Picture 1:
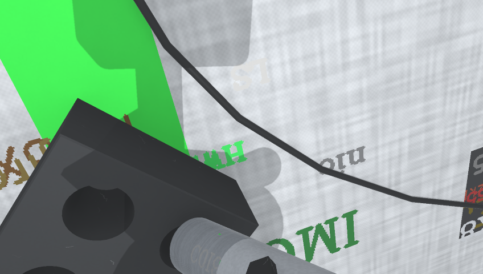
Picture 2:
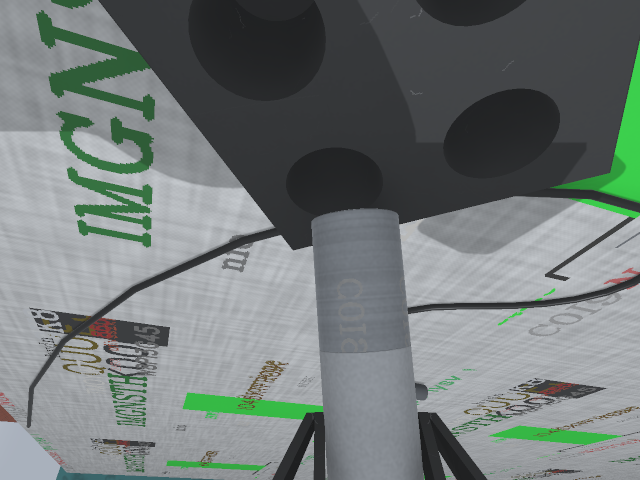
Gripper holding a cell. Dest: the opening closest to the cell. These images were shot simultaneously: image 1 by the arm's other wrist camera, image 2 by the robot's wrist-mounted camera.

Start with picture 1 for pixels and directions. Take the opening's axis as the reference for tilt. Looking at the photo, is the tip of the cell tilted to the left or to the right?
To the left.
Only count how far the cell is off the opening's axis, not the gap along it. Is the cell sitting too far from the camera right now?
No
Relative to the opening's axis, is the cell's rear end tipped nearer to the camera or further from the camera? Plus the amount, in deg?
nearer, 17 deg
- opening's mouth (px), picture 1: [189, 247]
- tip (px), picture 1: [194, 245]
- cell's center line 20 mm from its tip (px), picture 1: [229, 265]
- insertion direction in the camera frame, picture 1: [-0.28, -0.40, 0.87]
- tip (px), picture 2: [354, 217]
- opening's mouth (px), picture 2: [334, 185]
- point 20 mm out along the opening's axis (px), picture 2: [336, 263]
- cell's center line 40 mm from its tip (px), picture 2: [370, 416]
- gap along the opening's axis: 5.6 mm
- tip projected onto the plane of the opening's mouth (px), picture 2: [353, 198]
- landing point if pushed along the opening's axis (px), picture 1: [192, 234]
